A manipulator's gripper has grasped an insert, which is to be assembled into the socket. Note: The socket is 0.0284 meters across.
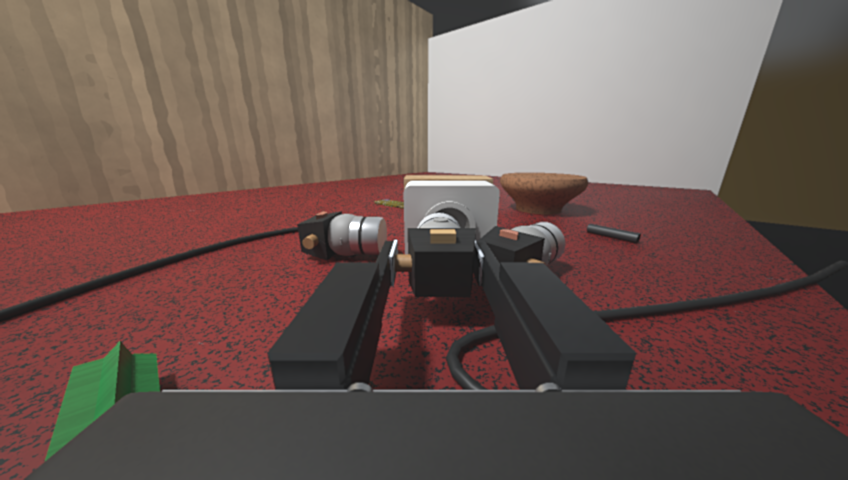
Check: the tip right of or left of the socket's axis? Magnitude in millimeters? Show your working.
Tip at (438, 234), socket at (448, 228)
Gap along the axis ≈ 12.1 mm
Pushed straight in, it lands at (437, 229)
Its miss has a component of 11.0 px left
Scale that way ≈ 1.5 px/mm
Offset = 11.0 / 1.5 = 7.3 mm
Final answer: left, 7.3 mm
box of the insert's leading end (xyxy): [417, 213, 459, 254]
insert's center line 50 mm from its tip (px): (442, 266)
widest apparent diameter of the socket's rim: 43 px
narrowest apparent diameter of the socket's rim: 40 px
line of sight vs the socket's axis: 17°
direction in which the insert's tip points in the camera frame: [0.02, -0.31, 0.95]
